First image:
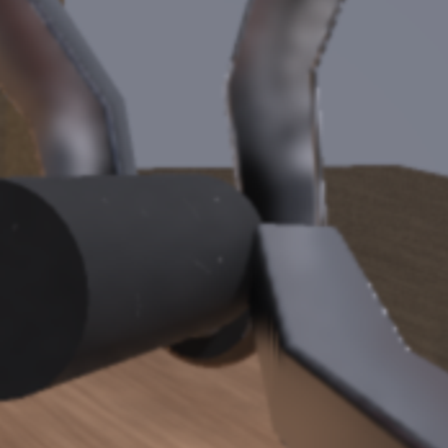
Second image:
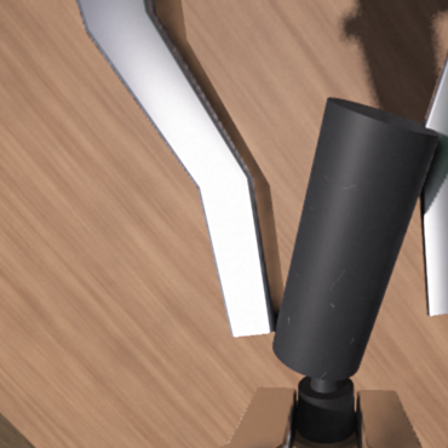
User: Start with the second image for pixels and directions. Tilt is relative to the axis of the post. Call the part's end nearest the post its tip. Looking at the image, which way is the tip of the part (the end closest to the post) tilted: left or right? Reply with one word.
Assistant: left
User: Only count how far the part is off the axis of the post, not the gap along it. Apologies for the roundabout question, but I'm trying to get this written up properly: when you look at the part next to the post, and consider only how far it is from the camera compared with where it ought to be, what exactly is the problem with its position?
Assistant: It's too close to the camera
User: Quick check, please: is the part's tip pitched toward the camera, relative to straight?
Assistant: No
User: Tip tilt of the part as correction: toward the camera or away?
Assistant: As correction, the tip should be tilted 3° toward the camera.
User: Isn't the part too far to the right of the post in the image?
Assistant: No
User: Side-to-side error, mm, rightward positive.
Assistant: -2 mm
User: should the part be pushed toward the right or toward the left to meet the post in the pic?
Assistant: toward the right
